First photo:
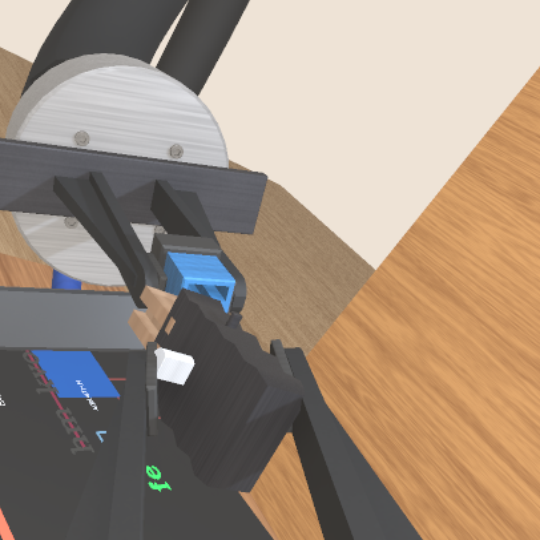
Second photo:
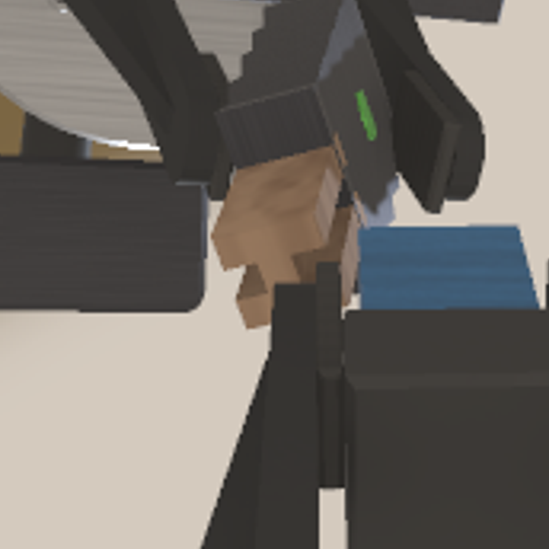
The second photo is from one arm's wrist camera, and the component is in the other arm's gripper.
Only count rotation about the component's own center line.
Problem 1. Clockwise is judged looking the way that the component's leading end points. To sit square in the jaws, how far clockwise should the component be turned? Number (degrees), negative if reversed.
-29
